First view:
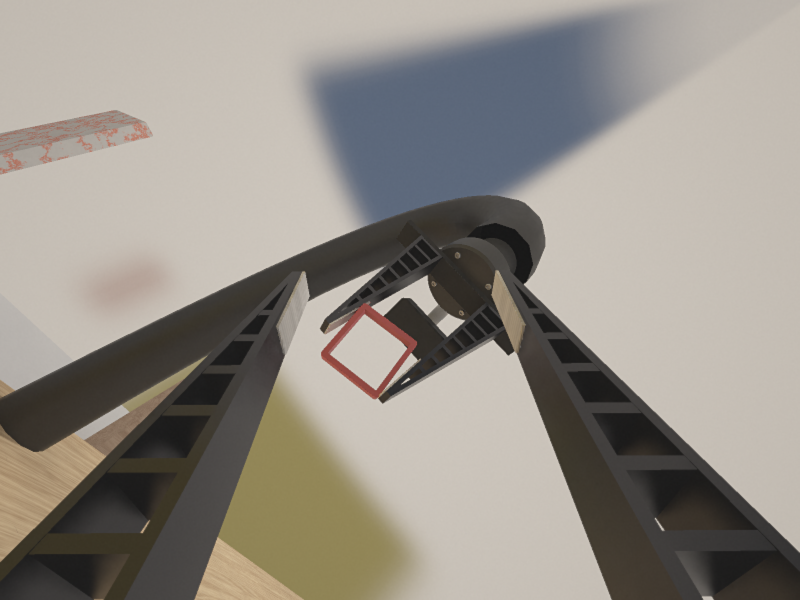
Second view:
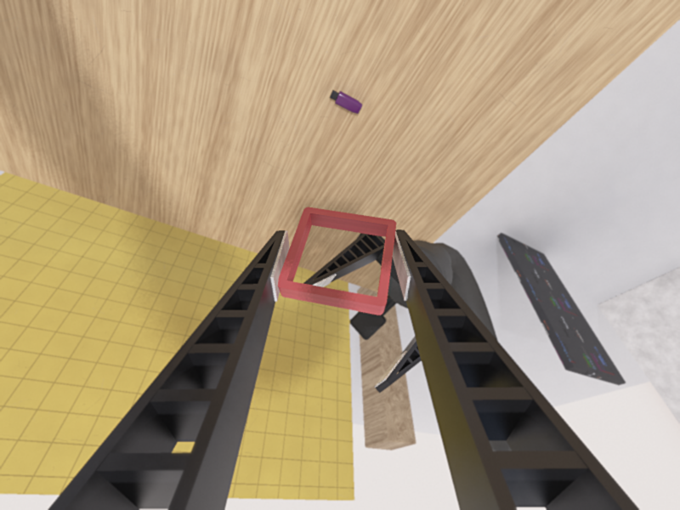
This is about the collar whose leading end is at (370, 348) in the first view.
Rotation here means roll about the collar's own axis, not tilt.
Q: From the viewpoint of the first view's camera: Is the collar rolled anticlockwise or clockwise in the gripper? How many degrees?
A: 12 deg anticlockwise

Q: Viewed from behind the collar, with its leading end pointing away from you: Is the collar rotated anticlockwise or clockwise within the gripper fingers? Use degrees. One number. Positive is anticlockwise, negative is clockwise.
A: -12
